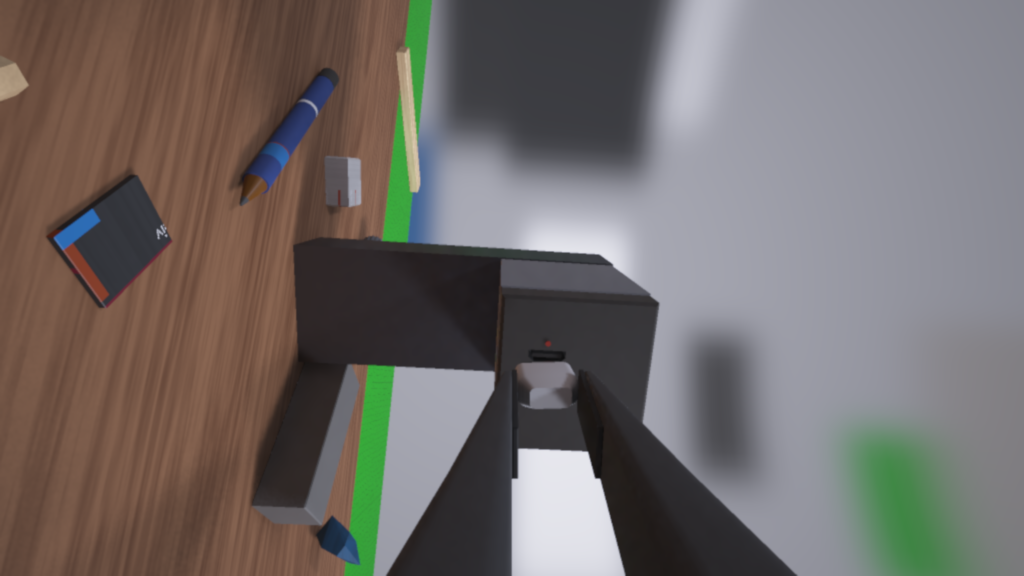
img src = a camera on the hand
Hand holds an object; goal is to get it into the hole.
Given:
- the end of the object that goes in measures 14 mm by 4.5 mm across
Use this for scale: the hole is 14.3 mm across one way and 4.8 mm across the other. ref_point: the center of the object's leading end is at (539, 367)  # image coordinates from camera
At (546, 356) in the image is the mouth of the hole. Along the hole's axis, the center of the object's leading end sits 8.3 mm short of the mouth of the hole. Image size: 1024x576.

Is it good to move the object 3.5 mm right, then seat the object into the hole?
No. Tilt the object's tail end 3.0° left and 3.3° farther from the camera, pivoting on its tip. Roll it 3.7° clockwise, as seen from its tail end. Then make that move, and guide it straight in.
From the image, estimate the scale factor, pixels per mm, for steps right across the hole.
2.6
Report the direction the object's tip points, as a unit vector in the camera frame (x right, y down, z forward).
[-0.06, -0.16, 0.99]
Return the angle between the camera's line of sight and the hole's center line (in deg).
22.2
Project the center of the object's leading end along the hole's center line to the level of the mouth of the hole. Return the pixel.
(537, 358)
